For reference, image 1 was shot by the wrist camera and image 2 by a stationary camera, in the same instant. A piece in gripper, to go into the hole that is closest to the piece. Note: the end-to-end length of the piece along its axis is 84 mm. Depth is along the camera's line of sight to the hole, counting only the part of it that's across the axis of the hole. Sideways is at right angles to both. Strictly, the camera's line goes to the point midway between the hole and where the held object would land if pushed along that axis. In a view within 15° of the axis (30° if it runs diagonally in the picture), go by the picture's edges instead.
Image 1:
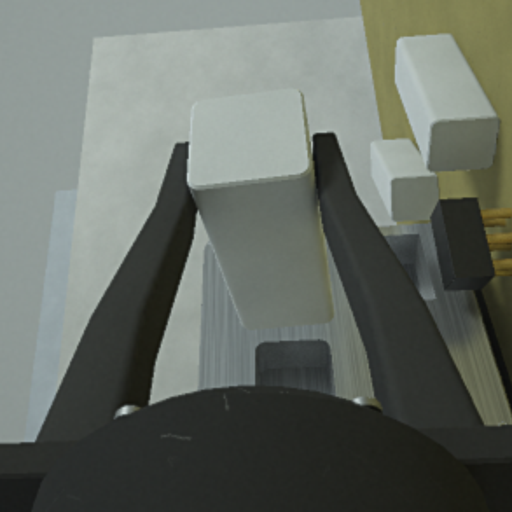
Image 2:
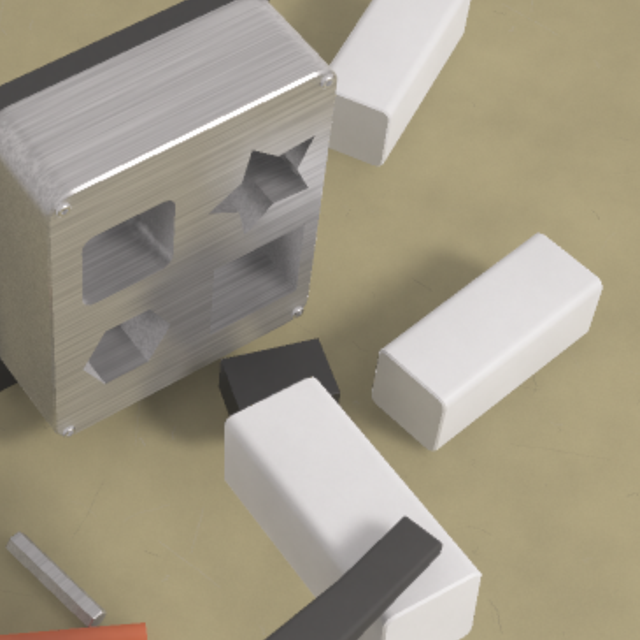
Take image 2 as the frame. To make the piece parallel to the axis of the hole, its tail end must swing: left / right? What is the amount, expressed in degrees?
0 deg
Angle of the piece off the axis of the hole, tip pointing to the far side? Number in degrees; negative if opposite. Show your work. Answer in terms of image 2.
Tip at (268,428)
50 mm back along its center line: (361,543)
If it were straight, that would be at (365,548)
The difference has a component of 5.5 px to the near side
At about 1.22 px/mm, that's 5.5 / 1.22 = 4.5 mm
Its tail end leans asin(4.5 / 50) = 5° that way, so its tip points to the far side
Answer: 5
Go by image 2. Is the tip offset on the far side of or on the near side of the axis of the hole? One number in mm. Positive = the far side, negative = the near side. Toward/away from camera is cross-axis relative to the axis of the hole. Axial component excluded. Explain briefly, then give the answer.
Image 2: tip at (268,428), hole at (128,253)
Image 1: tip at (285,284), hole at (294,378)
Let g be the gap along the axis, d the offset away from image 2's camera, and s the offset to the right in image 2
s ≈ -0.2 mm
In image 2 it looks 69.1 mm out along the axis: 0.86 g + 0.52 d = 69.1
In image 1 it looks -0.7 mm across the axis (right is positive): 0.92 d - 0.39 s = -0.7
Solving: g = 80.9 mm, d = -0.8 mm
Answer: -0.8
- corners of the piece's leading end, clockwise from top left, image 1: (242,250), (323,242), (333,321), (243,329)
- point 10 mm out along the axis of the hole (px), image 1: (293,368)
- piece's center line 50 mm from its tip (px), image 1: (265,205)
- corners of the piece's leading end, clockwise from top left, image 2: (225,418), (314,374), (310,438), (224,481)
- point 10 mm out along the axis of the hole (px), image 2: (145,274)
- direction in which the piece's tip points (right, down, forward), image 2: [-0.48, -0.66, 0.58]
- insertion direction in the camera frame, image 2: [-0.52, -0.69, 0.50]
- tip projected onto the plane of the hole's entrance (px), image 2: (127,253)
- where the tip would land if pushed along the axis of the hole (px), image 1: (293,379)
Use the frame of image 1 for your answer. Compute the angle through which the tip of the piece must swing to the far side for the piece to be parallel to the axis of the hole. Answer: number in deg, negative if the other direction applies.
-2
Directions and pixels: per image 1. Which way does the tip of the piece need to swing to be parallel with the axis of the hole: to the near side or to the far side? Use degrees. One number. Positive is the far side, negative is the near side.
-2
